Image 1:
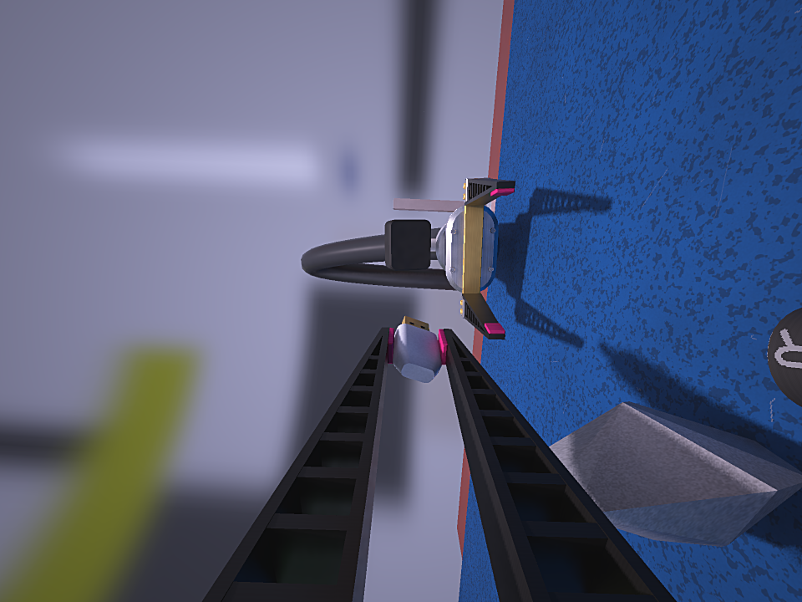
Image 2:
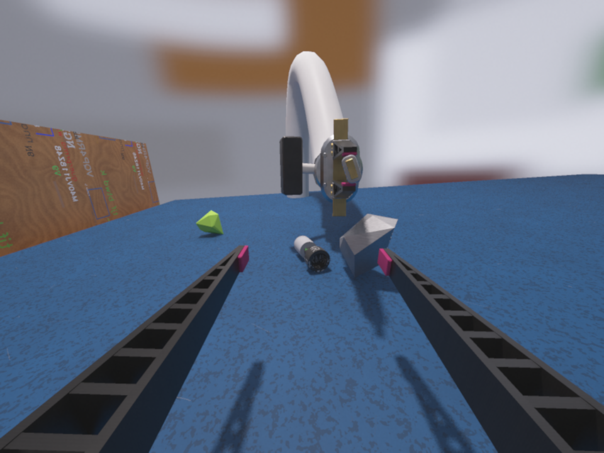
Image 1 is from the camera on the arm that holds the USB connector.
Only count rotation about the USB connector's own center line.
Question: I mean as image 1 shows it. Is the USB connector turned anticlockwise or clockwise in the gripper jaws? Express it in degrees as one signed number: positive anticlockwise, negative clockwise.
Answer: -19.4
